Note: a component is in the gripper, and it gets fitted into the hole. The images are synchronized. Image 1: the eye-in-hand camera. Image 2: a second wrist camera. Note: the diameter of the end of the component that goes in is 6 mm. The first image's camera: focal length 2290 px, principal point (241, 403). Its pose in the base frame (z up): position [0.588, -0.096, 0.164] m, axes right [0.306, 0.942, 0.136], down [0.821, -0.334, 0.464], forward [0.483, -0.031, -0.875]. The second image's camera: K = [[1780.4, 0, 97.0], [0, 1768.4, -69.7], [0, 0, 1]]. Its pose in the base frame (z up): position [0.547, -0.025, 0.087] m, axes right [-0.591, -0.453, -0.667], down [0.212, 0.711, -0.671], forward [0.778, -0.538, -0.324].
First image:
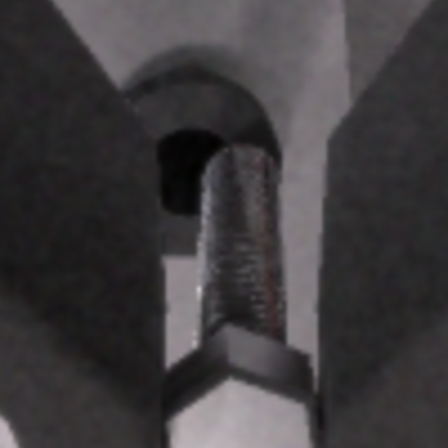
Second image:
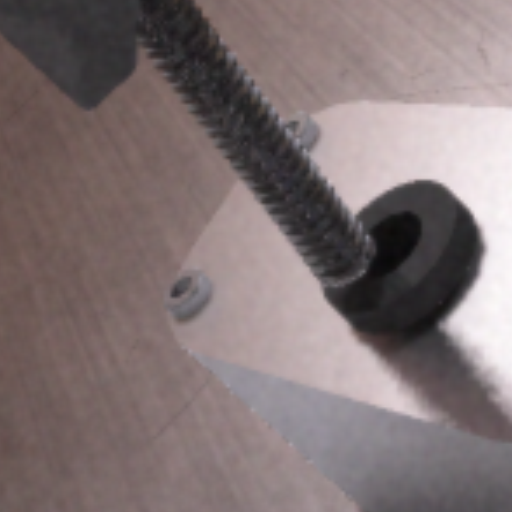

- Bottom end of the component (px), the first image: (241, 179)
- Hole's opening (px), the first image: (190, 172)
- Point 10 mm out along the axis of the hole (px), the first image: (206, 224)
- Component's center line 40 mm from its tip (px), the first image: (241, 423)
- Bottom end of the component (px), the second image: (348, 264)
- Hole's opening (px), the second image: (387, 245)
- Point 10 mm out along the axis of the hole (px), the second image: (314, 172)
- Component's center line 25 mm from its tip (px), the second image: (185, 47)
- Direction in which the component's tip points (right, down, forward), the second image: [0.57, 0.76, 0.30]
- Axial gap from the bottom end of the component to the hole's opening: 2 mm
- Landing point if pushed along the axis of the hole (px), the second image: (363, 279)
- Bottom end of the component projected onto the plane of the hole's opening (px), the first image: (238, 169)
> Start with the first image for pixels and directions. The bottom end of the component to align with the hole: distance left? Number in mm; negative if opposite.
+4
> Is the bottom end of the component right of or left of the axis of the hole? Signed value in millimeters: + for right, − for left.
+4
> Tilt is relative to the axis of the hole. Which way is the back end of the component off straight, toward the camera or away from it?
Toward the camera, by 3°.
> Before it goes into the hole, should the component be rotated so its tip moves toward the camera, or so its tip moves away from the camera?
It should be rotated so its tip moves toward the camera.
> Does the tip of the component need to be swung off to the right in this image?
No.
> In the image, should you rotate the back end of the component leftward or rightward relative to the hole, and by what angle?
Rightward, 7°
